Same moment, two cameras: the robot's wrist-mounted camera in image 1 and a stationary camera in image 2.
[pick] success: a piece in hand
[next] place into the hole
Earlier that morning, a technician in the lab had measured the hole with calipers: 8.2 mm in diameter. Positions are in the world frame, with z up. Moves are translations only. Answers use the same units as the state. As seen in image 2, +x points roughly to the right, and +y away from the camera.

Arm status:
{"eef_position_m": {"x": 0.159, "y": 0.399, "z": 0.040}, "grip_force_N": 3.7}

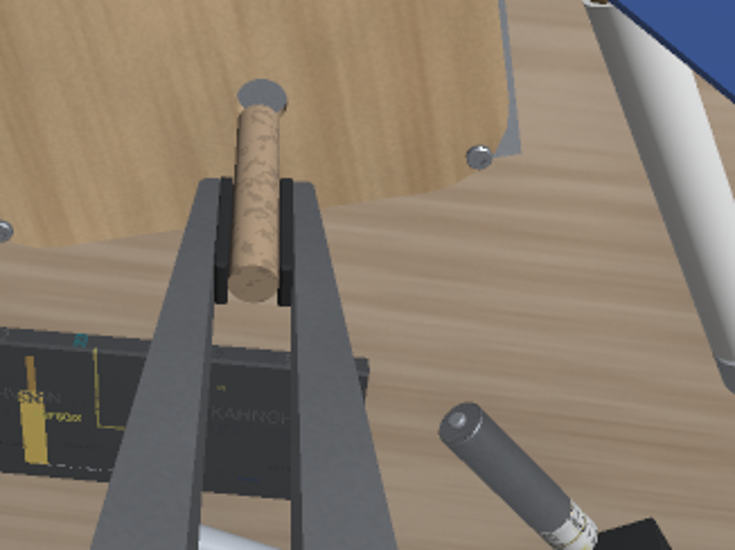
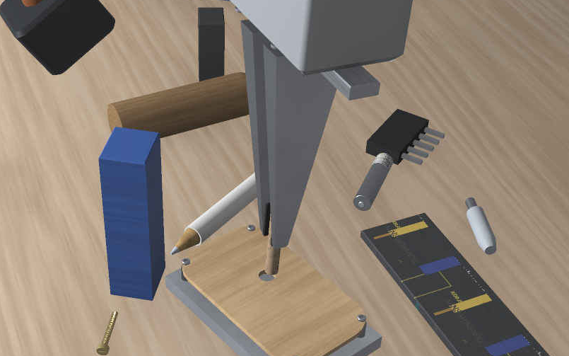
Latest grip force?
3.7 N
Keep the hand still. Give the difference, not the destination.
{"x": 0.000, "y": 0.000, "z": 0.000}
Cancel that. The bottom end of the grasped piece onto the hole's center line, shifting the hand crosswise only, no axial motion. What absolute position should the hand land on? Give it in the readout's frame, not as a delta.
{"x": 0.157, "y": 0.398, "z": 0.040}
